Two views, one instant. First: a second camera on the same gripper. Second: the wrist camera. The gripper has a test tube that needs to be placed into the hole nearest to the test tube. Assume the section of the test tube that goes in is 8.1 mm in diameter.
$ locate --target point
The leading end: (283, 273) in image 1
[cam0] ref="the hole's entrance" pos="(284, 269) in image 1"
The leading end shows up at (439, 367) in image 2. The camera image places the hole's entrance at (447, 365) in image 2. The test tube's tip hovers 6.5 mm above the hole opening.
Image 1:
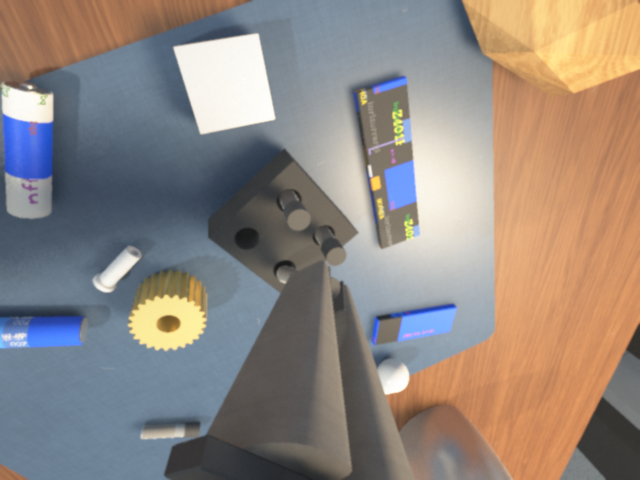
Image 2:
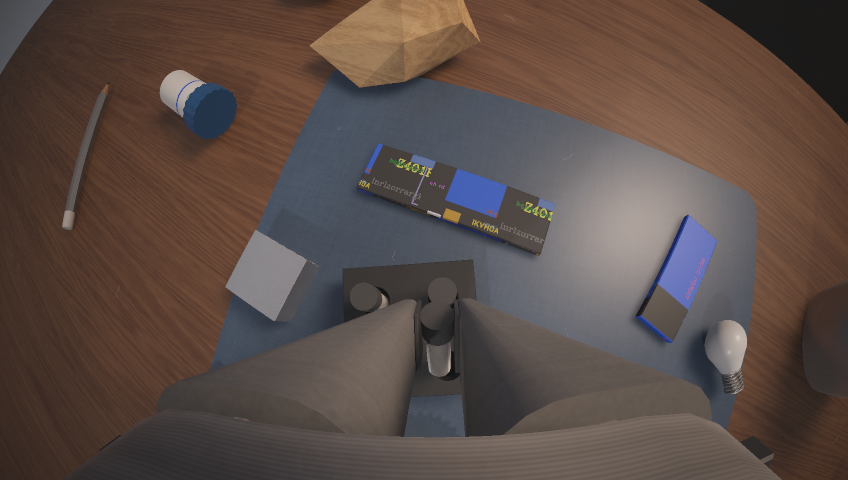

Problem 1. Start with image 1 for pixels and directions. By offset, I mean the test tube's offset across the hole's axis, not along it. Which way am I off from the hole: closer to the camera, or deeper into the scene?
Closer to the camera.

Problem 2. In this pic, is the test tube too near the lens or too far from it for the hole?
Too near

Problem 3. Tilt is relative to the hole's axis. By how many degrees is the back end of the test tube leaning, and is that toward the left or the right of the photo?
28°, toward the right.

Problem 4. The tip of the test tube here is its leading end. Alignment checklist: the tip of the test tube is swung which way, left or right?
left

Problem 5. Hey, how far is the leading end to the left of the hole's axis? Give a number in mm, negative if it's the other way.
1.3

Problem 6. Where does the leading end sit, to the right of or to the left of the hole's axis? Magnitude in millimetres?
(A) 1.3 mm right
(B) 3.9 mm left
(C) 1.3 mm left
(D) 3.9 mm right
C

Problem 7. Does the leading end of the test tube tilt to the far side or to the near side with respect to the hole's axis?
far side
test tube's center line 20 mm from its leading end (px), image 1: (307, 281)
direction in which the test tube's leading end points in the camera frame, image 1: [-0.63, -0.11, 0.77]
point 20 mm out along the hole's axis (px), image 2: (447, 371)
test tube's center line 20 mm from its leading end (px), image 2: (438, 342)
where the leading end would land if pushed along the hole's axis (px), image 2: (439, 366)
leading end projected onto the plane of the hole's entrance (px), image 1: (280, 266)

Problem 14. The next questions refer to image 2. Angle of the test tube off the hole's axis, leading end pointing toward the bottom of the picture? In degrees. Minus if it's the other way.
30

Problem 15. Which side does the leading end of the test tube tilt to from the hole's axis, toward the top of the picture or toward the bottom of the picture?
down
